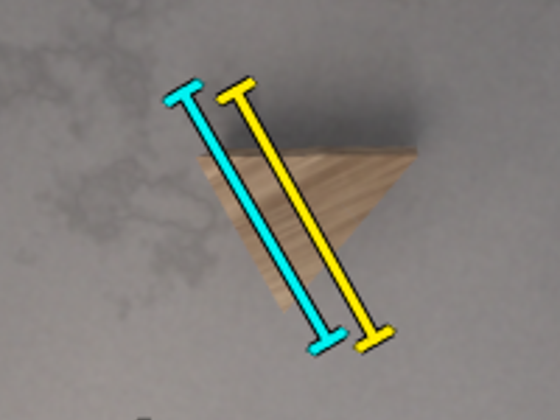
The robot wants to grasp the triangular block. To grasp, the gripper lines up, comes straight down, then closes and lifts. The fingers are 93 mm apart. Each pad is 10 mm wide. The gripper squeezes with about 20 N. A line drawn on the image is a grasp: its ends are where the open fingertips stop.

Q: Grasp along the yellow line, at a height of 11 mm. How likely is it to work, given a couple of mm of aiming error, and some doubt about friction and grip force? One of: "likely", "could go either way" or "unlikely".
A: likely
